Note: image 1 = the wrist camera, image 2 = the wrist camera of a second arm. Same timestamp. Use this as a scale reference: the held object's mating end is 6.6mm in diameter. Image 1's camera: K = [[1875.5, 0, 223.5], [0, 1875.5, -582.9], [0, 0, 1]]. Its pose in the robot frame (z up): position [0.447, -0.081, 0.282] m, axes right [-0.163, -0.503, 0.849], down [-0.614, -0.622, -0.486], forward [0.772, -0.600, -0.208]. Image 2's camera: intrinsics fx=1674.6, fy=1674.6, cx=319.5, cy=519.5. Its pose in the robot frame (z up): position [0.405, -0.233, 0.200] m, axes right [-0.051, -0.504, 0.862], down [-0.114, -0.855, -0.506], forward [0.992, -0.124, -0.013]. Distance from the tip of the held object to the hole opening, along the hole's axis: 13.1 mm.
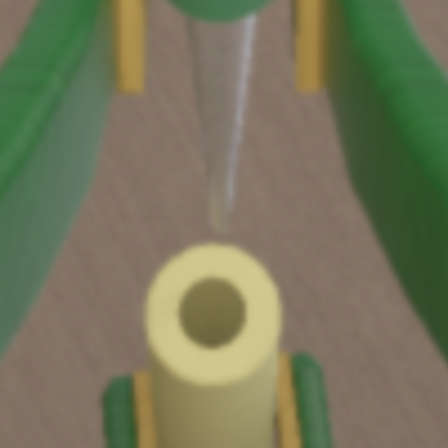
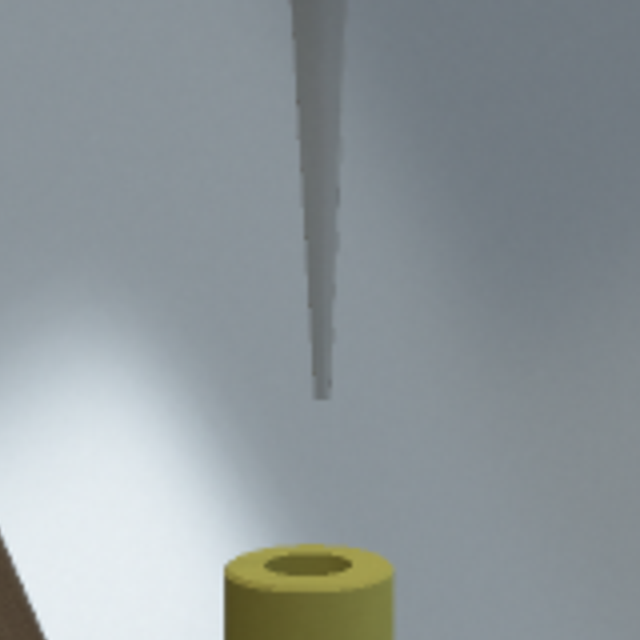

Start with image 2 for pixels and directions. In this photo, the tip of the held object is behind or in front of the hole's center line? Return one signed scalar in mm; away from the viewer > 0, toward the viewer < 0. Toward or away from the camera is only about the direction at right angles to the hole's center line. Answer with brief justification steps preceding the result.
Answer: Image 2: leading end at [322, 397], hole at [308, 564]
Image 1: leading end at [220, 227], hole at [212, 312]
Let g be the gap along the axis, d the offset away from image 2's camera, and s the offset to the right in image 2
s ≈ 1.3 mm
In image 2 it looks 13.6 mm out along the axis: 0.97 g + 0.26 d = 13.6
In image 1 it looks 7.5 mm out along the axis: 0.33 g + 0.94 d + 0.09 s = 7.5
Solving: g = 13.2 mm, d = 3.2 mm
Answer: +3.2
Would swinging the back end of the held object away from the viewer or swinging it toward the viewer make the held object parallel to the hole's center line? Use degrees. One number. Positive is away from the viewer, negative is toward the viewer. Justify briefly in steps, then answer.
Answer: If it were straight, the held object would be seen about 81° from end-on
It's seen about 81° from end-on
Its back end leans 81 - 81 = 0°
Answer: 0
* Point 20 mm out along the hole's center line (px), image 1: [211, 236]
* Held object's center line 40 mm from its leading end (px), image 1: [219, 40]
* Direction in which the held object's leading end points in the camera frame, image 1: [0.00, 0.70, 0.71]
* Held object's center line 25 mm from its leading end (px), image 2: [320, 78]
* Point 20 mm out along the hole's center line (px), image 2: [305, 317]
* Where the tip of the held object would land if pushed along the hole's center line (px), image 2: [323, 554]
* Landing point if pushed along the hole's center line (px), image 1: [221, 277]
